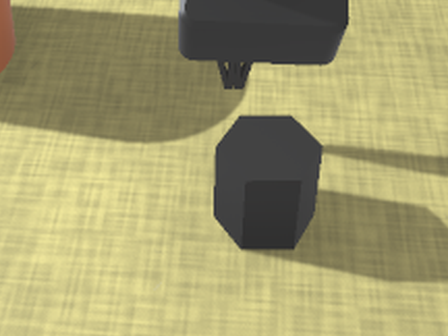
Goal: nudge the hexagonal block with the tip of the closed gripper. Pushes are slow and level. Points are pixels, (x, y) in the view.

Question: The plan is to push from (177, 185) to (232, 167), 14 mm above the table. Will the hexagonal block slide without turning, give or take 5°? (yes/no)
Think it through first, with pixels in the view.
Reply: In the view, it goes mostly right.
The center of mass is at (266, 182). Projected to the push's height, it's at (265, 189).
The push's line passes above the center of mass.
Pushing right, above the center of mass, turns it clockwise.
Answer: no
